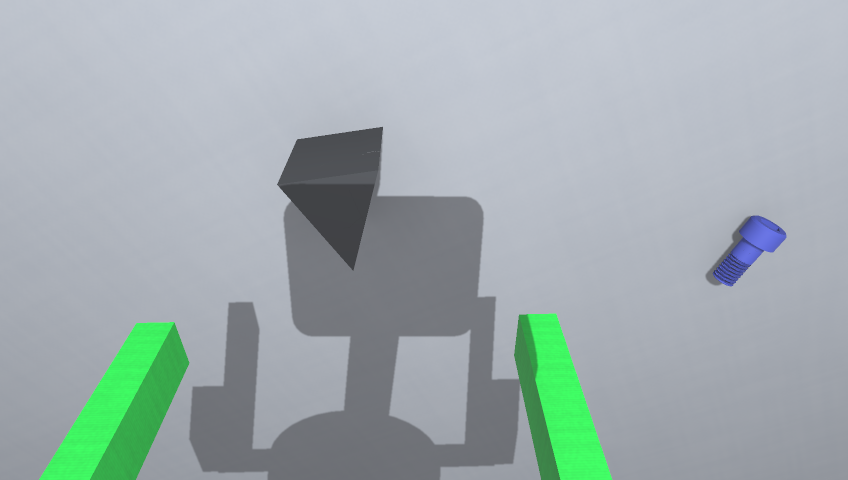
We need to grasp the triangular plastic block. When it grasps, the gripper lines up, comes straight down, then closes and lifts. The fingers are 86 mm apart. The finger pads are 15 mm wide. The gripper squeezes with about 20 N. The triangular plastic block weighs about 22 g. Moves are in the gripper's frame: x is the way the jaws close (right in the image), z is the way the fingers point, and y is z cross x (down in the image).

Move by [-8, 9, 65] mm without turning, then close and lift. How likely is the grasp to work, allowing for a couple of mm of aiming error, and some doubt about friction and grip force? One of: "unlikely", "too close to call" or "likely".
likely

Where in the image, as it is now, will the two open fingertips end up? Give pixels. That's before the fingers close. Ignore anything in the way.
[230, 230] and [463, 225]

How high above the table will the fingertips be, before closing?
26 mm

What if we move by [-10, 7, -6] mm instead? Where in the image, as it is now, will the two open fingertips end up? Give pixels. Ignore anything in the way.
[141, 376] and [477, 368]

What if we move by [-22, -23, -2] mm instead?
[59, 274] and [432, 266]

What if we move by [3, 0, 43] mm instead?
[240, 245] and [503, 240]

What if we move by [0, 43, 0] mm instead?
[221, 441] and [503, 434]
